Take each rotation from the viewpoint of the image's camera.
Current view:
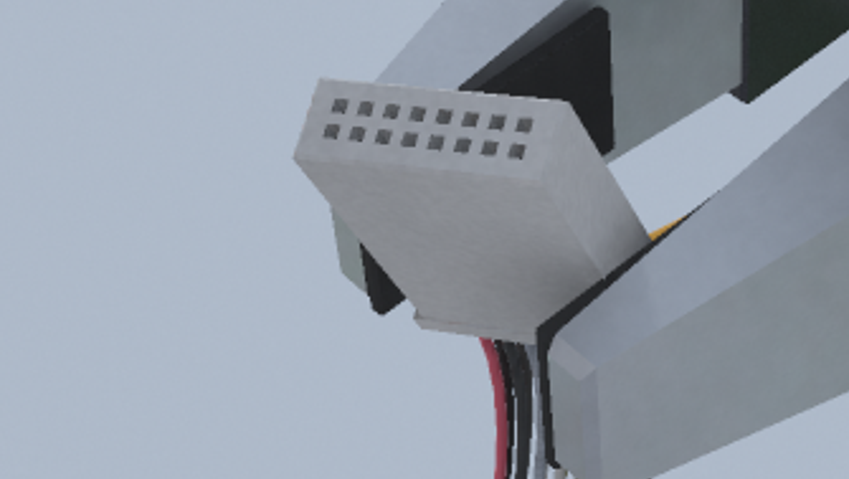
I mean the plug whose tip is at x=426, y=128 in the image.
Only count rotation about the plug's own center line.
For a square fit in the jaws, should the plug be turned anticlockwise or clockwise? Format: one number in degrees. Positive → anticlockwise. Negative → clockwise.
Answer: -30
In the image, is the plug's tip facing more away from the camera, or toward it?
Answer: toward
